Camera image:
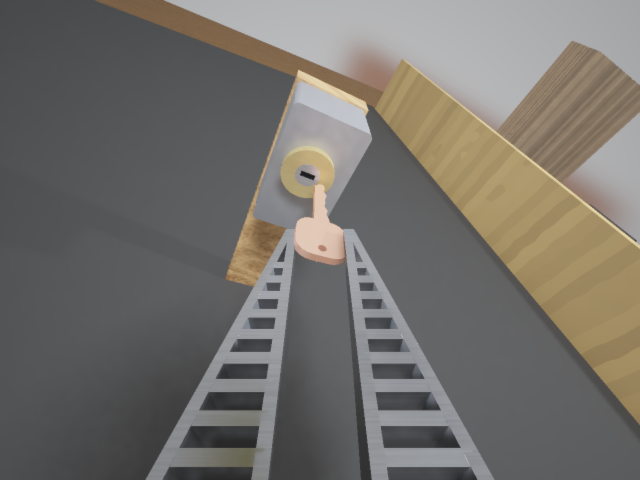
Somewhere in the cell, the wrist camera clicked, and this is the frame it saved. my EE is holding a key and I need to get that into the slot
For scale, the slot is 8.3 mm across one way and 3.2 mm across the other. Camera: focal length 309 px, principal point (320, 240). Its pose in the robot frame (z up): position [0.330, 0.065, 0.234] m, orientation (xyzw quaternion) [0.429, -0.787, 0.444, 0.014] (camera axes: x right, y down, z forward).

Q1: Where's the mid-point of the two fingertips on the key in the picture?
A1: (319, 232)
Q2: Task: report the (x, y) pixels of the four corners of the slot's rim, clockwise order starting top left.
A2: (301, 170), (315, 175), (313, 180), (299, 175)
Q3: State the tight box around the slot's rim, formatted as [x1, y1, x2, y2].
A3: [299, 170, 315, 180]
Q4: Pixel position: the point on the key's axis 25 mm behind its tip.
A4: (320, 212)
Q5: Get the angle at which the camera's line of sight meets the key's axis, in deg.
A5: 30.5
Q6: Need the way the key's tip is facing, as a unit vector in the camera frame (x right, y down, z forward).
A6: [0.00, -0.65, 0.76]
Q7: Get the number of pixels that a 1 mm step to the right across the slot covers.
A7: 1.8
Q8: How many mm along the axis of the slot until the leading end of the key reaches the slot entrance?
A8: 2.0 mm
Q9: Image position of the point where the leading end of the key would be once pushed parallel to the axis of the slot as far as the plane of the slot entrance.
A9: (320, 184)
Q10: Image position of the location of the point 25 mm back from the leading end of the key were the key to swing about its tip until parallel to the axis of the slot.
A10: (321, 213)
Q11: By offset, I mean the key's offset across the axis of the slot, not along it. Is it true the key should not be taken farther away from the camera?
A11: Yes
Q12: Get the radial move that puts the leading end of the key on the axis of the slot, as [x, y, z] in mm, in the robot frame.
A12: [6.2, 6.5, 2.5]
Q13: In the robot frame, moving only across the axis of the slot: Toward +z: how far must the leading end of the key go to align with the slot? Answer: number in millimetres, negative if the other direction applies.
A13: 2.5
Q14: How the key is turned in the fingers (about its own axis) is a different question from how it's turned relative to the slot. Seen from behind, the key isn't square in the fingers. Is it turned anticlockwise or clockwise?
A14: clockwise
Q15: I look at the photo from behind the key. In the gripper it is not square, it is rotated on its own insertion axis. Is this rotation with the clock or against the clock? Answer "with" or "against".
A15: with
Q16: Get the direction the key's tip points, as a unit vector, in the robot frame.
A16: [0.72, -0.70, -0.02]
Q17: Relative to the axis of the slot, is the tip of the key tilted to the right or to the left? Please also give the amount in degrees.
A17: 0.3 degrees right
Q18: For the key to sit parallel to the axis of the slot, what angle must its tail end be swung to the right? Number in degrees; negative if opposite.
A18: 0.3
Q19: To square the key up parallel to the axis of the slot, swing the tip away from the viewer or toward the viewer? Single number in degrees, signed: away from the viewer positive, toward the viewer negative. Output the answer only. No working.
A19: -1.3
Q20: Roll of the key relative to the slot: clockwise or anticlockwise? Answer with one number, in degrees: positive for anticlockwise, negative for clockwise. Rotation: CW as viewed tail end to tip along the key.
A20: 4.7
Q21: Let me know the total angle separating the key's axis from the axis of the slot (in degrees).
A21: 1.3
